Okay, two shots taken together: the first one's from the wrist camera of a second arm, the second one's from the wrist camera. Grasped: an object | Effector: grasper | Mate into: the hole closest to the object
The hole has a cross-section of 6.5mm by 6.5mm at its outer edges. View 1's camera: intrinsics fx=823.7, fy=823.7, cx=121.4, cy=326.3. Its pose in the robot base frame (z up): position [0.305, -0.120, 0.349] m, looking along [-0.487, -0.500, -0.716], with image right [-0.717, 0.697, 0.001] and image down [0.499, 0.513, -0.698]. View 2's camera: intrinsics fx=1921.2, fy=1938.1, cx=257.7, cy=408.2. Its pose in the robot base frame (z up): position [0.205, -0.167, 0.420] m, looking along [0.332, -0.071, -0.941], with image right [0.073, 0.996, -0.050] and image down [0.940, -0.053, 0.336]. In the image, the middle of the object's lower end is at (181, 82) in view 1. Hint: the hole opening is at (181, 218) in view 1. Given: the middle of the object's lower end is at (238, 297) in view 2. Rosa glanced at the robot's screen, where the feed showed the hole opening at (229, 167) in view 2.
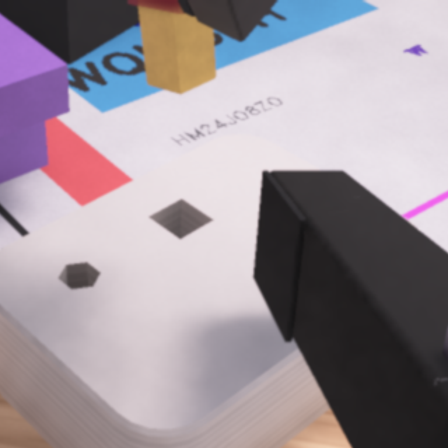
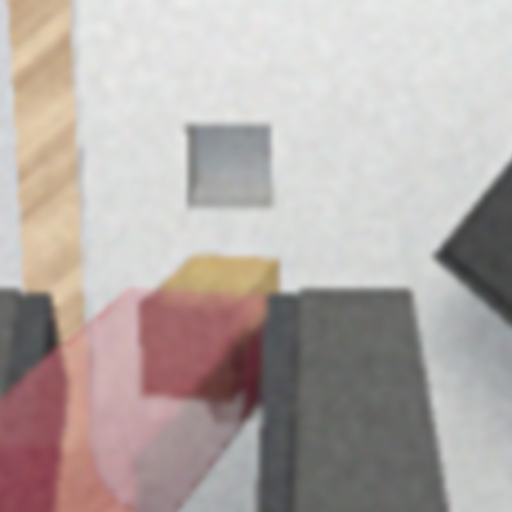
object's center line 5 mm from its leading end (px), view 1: (177, 38)
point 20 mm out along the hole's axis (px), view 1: (189, 87)
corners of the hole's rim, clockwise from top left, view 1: (148, 216), (181, 198), (214, 219), (180, 239)
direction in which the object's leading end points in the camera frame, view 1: [0.13, 0.80, 0.59]
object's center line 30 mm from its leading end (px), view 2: (82, 461)
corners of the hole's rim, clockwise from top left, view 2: (185, 124), (272, 123), (272, 209), (187, 209)
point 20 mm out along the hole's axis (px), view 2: (210, 234)
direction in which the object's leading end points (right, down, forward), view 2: [0.25, -0.33, 0.91]
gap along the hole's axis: 22.8 mm
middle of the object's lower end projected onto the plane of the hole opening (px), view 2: (256, 211)
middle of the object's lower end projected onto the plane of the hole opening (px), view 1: (172, 235)

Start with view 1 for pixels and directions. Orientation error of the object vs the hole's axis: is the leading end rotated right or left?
right

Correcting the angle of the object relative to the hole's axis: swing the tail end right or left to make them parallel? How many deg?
right, 8°

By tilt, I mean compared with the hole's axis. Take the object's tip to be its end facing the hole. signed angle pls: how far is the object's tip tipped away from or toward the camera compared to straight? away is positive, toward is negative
-8°

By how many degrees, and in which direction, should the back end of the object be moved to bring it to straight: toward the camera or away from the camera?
8°, toward the camera

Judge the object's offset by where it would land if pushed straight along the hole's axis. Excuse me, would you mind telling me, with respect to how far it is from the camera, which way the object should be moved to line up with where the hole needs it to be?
Farther from the camera

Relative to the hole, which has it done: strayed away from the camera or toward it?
toward

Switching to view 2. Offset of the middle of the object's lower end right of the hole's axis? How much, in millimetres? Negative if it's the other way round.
2.0
